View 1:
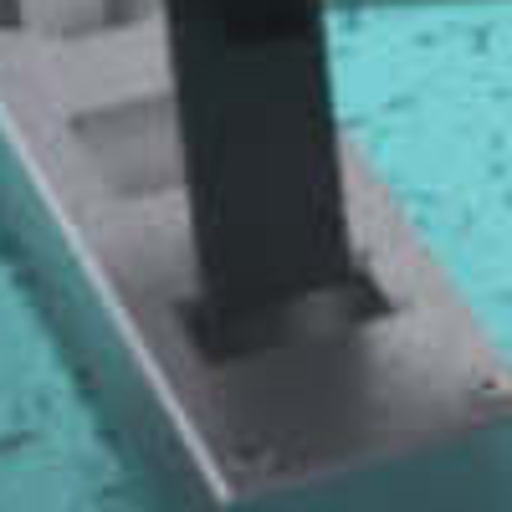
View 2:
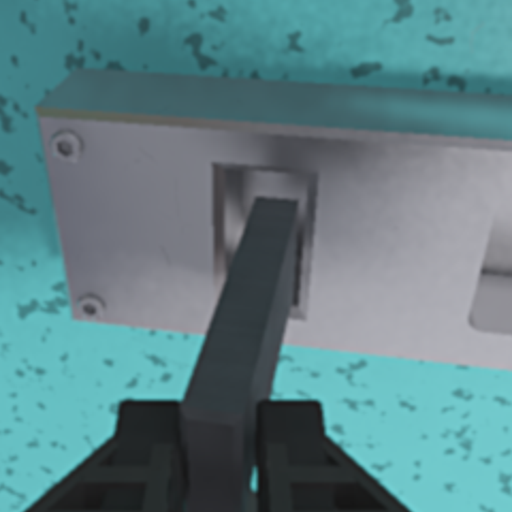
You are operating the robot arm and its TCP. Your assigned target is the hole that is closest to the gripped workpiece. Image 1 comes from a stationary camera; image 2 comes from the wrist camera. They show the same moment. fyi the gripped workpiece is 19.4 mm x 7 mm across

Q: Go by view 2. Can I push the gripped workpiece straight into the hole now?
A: Yes. It's lined up and straight, so slide it straight in.
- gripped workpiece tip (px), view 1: (277, 291)
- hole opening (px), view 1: (290, 306)
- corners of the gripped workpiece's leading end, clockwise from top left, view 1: (208, 299), (333, 265), (346, 284), (220, 318)
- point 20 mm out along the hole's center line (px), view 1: (274, 177)
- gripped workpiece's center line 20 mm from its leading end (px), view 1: (262, 163)
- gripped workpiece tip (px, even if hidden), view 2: (275, 247)
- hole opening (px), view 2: (262, 246)
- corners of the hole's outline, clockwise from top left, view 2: (222, 172), (307, 179), (297, 312), (223, 304)
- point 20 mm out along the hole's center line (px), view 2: (242, 314)
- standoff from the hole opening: 1.2 mm
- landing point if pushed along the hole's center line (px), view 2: (276, 243)
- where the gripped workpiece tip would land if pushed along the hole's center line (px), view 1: (278, 299)
